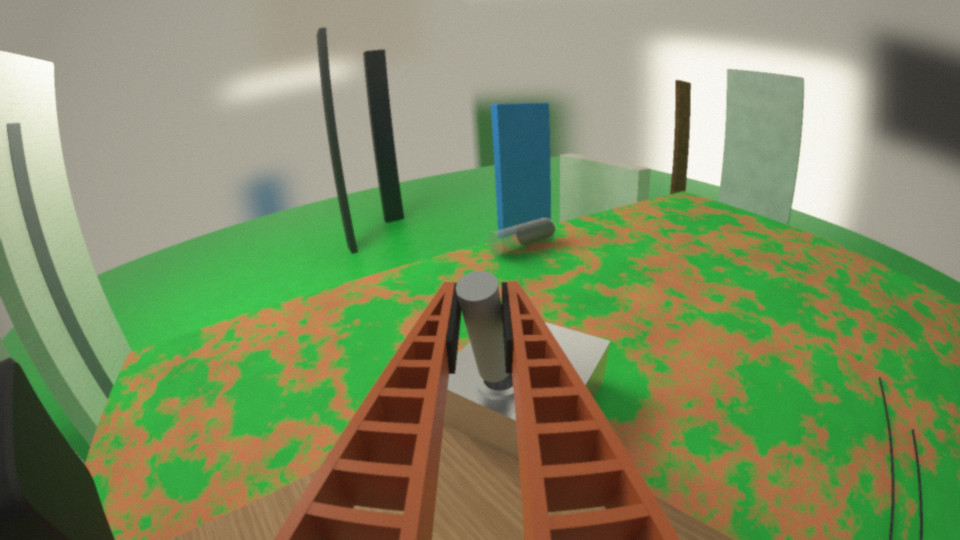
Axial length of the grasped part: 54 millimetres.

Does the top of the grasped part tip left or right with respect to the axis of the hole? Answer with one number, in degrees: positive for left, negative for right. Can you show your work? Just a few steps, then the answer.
Tip at (494, 368)
50 mm back along its center line: (478, 292)
If it were straight, that would be at (488, 270)
The difference has a component of 10.5 px left
At about 2.69 px/mm, that's 10.5 / 2.69 = 3.9 mm
Its top leans asin(3.9 / 50) = 4° that way, so its tip points right
Answer: +4
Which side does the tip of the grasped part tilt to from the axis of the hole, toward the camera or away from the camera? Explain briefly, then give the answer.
If it were straight, the grasped part would be seen about 48° from end-on
It's seen about 33° from end-on
Its top leans 48 - 33 = 15° toward the camera, so its tip points away from the camera
Answer: Away
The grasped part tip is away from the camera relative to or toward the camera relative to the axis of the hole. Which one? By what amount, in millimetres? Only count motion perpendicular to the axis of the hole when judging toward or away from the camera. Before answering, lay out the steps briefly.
Tip at (494, 368), hole at (500, 378)
Gap along the axis ≈ 10.2 mm
Pushed straight in, it lands at (495, 384)
Its miss has a component of 5.1 px toward the camera
Scale that way ≈ 1.42 px/mm
Offset = 5.1 / 1.42 = 3.6 mm
Answer: 3.6 mm toward
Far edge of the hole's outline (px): (499, 367)
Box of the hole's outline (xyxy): [483, 367, 516, 390]
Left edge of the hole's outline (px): (483, 379)
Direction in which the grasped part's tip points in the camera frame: [0.14, 0.73, 0.67]
